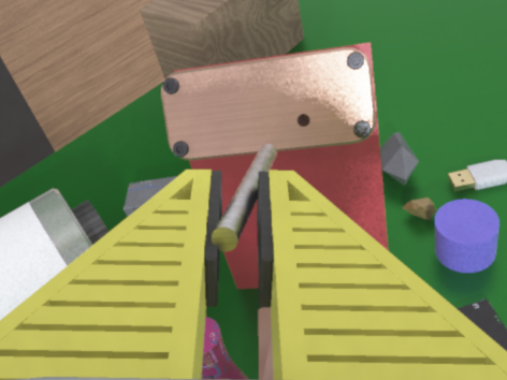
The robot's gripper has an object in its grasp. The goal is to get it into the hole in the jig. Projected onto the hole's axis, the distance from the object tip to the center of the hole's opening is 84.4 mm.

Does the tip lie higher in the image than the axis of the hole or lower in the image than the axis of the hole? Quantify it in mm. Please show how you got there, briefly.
Tip at [268, 152], hole at [303, 120]
Gap along the axis ≈ 84.4 mm
Pushed straight in, it lands at [300, 118]
Its miss has a component of 2.1 px toward the top of the picture
Scale that way ≈ 2.54 px/mm
Offset = 2.1 / 2.54 = 0.8 mm
=> higher, 0.8 mm
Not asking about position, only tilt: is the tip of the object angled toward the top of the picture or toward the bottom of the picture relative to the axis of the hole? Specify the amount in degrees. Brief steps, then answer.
Tip at [268, 152]
50 mm back along its center line: [230, 228]
If it were straight, that would be at [224, 197]
The difference has a component of 31.1 px toward the bottom of the picture
At about 5.44 px/mm, that's 31.1 / 5.44 = 5.7 mm
Its tail end leans asin(5.7 / 50) = 7° that way, so its tip points toward the top of the picture
=> up, 7 degrees
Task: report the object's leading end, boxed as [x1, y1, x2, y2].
[259, 143, 277, 160]
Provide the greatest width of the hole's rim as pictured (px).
13 px
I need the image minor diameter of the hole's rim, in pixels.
13 px
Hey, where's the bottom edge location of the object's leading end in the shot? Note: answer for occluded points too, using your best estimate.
[268, 160]
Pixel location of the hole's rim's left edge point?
[297, 120]
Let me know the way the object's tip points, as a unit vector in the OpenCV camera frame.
[0.19, -0.32, 0.93]
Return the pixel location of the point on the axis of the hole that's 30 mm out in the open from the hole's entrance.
[295, 129]
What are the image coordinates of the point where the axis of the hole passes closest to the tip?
[272, 155]
